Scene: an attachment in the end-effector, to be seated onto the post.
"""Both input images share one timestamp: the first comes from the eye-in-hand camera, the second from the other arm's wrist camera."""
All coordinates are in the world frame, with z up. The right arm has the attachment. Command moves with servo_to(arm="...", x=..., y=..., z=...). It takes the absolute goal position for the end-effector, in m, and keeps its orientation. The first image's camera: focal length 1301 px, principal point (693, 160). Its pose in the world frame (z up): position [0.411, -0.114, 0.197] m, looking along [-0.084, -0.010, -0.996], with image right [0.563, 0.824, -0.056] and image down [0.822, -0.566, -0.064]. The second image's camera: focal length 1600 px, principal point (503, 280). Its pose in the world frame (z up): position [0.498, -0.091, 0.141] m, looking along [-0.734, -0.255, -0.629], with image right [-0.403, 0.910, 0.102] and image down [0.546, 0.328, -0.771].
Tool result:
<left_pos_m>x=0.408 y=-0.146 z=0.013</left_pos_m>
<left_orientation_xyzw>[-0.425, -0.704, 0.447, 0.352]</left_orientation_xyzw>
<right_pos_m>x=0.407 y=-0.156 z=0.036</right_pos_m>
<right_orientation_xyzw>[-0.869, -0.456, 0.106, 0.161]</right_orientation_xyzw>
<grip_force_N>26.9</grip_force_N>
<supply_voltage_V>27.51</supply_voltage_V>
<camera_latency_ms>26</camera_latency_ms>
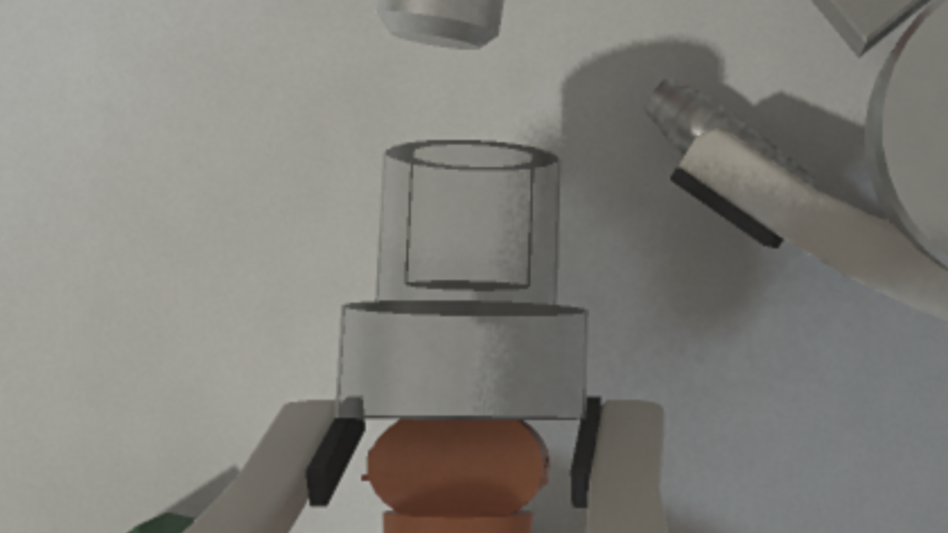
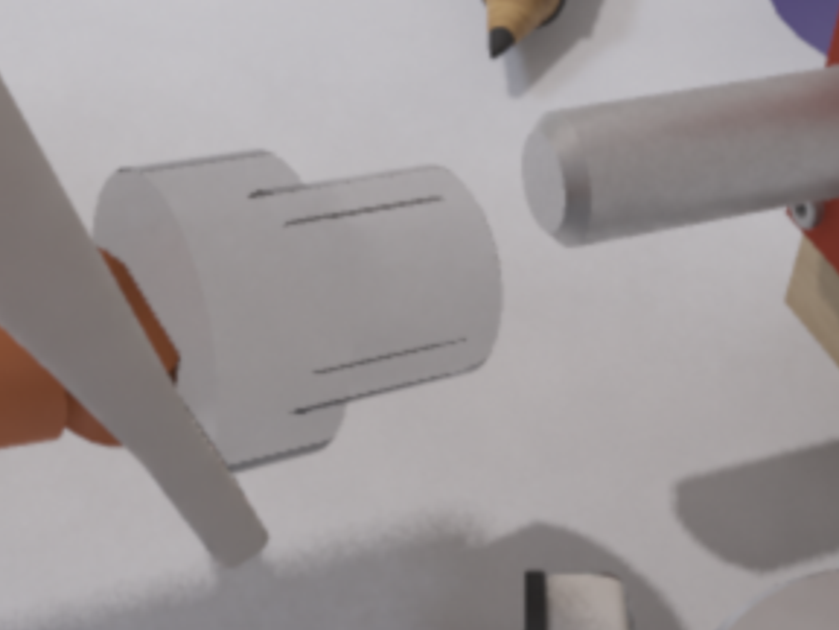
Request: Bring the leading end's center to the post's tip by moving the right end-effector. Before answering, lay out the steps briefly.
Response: Now at x=0.407 y=-0.156 z=0.036
Move by x=-0.013 y=0.005 z=0.004
x: 0.407 - 0.013 = 0.394
y: -0.156 + 0.005 = -0.151
z: 0.036 + 0.004 = 0.040
So: servo_to(arm="right", x=0.394, y=-0.151, z=0.040)
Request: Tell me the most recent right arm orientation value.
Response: [-0.869, -0.456, 0.106, 0.161]
